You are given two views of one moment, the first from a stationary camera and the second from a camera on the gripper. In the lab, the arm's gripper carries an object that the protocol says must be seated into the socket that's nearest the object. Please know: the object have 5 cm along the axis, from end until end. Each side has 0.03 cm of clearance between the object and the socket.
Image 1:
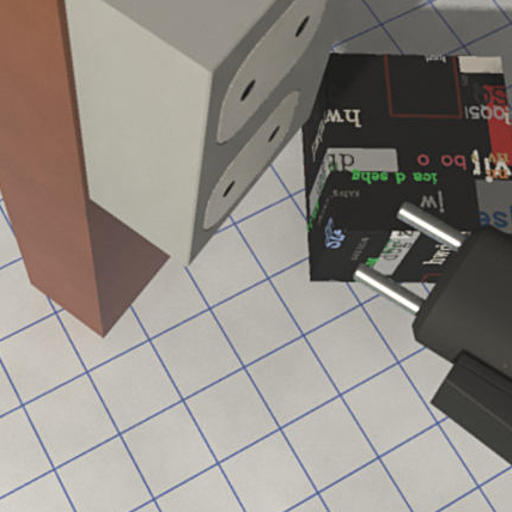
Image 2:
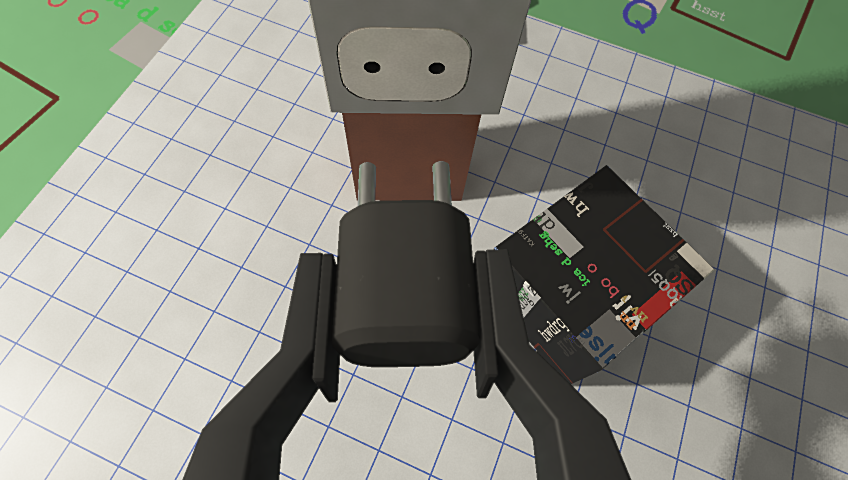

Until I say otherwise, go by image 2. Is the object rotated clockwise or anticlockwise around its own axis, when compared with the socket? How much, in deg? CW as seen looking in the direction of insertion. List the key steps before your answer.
Across its leading end, its midline runs from [359, 166] to [448, 164]
Matched to the socket, that would run from [359, 165] to [448, 165]
So it's rolled about 2° anticlockwise
Answer: Anticlockwise, 2°
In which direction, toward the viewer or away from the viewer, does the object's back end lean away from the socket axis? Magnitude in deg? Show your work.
If it were straight, the object would be seen about 58° from end-on
It's seen about 52° from end-on
Its back end leans 58 - 52 = 6° toward the viewer, so its leading end points away from the viewer
Answer: Toward, 6°
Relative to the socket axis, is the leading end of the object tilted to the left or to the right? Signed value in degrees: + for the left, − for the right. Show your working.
Leading end at [404, 165]
50 mm back along its center line: [406, 353]
If it were straight, that would be at [404, 359]
The difference has a component of 1.4 px to the right
At about 4.62 px/mm, that's 1.4 / 4.62 = 0.3 mm
Its back end leans asin(0.3 / 50) = 0° that way
Answer: 0
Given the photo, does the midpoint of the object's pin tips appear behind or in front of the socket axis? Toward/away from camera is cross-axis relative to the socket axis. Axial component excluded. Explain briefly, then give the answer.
Image 2: leading end at [404, 165], socket at [404, 67]
Image 1: leading end at [379, 238], socket at [251, 161]
Let g be the gap along the axis, d the offset away from image 2's camera, and s the offset to the right in image 2
s ≈ -0.1 mm
In image 2 it looks 24.1 mm out along the axis: 0.75 g + 0.67 d = 24.1
In image 1 it looks 34.5 mm out along the axis: 0.98 g + 0.17 d + 0.08 s = 34.5
Solving: g = 36.0 mm, d = -4.3 mm
Answer: In front
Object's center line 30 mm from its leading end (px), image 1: [495, 308]
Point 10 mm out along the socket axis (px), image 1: [285, 183]
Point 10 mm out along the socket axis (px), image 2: [404, 95]
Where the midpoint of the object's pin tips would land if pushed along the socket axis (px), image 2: [404, 58]
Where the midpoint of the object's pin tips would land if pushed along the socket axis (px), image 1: [253, 153]
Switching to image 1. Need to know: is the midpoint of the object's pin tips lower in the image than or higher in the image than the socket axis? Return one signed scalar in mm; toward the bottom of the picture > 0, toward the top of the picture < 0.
-1.6
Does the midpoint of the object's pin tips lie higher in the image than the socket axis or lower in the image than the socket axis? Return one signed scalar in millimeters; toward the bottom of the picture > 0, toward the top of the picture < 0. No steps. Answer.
-1.6
